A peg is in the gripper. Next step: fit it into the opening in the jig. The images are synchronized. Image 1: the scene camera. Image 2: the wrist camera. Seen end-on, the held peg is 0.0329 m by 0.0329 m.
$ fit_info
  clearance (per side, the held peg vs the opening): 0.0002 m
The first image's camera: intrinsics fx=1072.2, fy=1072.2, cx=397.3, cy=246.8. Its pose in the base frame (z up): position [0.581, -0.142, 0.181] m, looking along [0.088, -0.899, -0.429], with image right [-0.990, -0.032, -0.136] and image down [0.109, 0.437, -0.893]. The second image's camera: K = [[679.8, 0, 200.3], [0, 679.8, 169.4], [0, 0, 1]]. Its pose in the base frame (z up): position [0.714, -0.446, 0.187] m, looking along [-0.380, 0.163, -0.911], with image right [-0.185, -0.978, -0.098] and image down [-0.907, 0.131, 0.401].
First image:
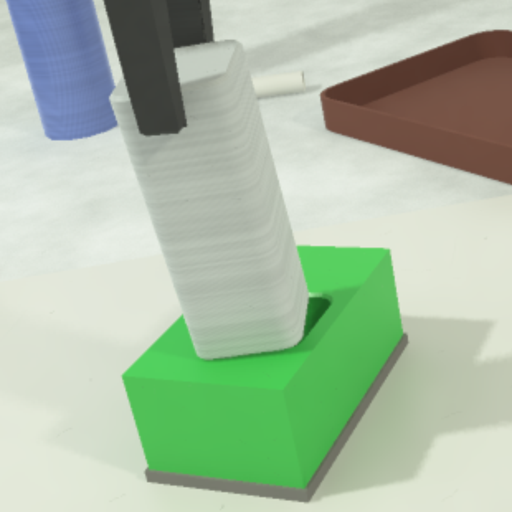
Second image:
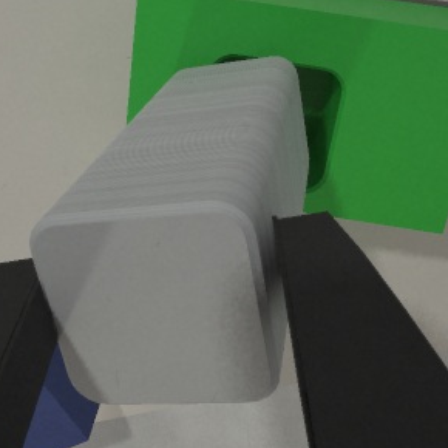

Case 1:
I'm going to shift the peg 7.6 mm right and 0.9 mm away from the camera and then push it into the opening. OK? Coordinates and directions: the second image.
No. Swing the peg's tail end 6° right, pivoting on its tip. Roll it 18° clockwise, as seen from its tail end. Then make that move, and push it straight in.
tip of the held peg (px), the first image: (255, 325)
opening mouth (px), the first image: (267, 318)
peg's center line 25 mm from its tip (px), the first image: (234, 257)
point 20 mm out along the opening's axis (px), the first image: (255, 262)
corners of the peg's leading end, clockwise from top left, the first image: (215, 304), (307, 291), (298, 348), (199, 361)
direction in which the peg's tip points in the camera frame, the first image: [0.18, 0.84, 0.51]
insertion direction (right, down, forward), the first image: [0.14, 0.89, 0.43]
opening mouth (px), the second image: (269, 126)
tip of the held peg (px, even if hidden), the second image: (239, 123)
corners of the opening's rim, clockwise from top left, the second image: (214, 54), (346, 74), (320, 193), (197, 174)
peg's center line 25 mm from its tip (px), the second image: (223, 159)
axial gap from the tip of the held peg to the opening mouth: 2.0 mm
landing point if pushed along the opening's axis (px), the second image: (240, 121)
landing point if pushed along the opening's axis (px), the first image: (256, 330)

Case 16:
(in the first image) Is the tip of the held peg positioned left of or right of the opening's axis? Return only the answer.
left

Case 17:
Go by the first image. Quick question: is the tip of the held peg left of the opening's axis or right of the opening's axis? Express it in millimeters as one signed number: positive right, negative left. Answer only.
-4.3
